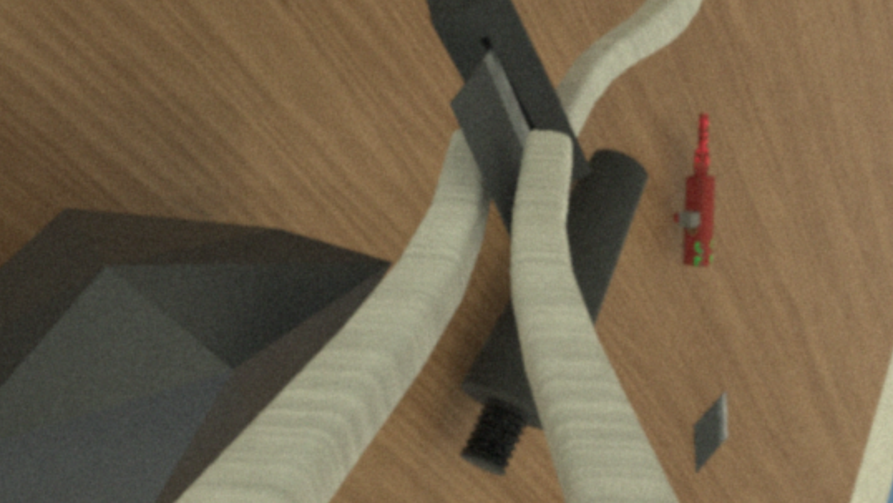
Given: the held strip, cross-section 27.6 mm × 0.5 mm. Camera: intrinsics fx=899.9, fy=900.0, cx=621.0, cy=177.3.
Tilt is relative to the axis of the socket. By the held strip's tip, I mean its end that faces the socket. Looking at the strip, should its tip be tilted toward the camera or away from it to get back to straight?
toward
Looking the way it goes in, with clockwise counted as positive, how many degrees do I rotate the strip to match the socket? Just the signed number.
-2
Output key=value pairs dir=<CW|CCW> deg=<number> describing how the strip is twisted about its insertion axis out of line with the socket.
dir=CW deg=2
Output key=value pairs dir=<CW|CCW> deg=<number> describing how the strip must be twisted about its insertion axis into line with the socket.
dir=CCW deg=2
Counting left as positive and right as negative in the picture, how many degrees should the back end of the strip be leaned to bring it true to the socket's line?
-11°
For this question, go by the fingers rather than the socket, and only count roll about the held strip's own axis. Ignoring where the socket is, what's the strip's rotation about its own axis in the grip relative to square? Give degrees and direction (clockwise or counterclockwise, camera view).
23° counterclockwise
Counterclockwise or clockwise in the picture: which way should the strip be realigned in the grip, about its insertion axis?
clockwise
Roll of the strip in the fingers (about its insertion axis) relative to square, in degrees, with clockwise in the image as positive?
-23°
